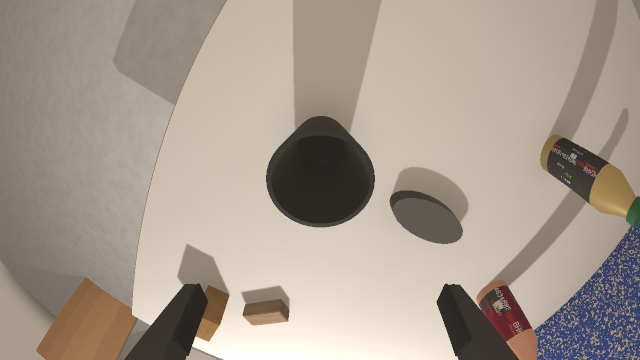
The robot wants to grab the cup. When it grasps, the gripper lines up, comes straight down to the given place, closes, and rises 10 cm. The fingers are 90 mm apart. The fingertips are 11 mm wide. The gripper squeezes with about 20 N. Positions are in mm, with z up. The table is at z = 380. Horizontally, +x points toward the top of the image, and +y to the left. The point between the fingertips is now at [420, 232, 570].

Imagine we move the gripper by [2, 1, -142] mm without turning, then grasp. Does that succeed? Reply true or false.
true

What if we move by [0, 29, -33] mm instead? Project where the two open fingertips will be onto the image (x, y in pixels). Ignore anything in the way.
[177, 235] and [357, 241]

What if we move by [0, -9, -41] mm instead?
[248, 230] and [428, 229]
